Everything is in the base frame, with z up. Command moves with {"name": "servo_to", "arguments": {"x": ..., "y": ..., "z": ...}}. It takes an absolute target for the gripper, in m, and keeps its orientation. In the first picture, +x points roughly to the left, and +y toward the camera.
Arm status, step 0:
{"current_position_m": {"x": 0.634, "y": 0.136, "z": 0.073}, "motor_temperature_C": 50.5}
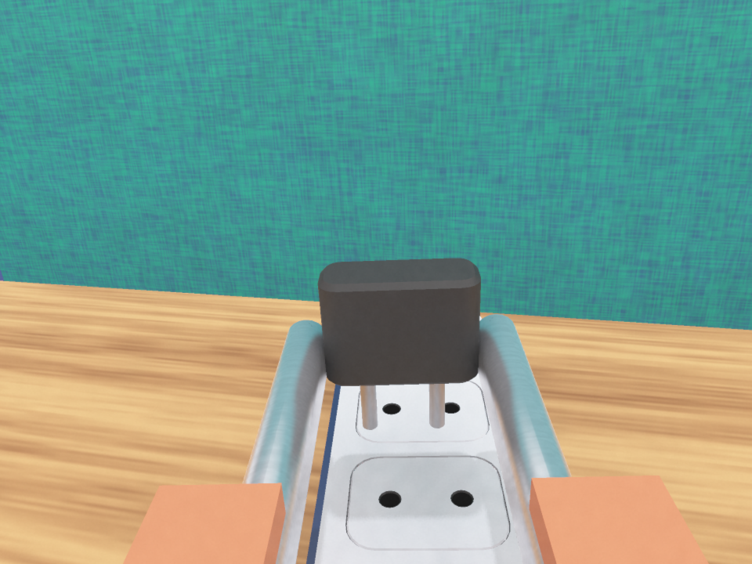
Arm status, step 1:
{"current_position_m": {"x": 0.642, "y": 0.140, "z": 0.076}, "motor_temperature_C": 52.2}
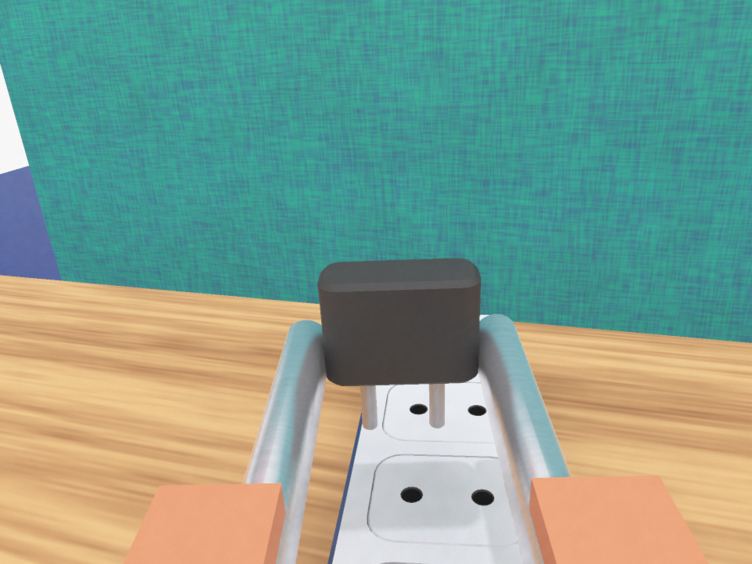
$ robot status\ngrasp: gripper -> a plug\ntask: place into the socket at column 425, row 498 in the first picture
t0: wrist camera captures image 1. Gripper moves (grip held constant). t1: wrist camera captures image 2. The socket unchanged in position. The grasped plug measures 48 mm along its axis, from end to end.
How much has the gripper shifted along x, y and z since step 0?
{"x": 0.008, "y": 0.004, "z": 0.003}
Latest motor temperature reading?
52.2 C
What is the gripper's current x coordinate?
0.642
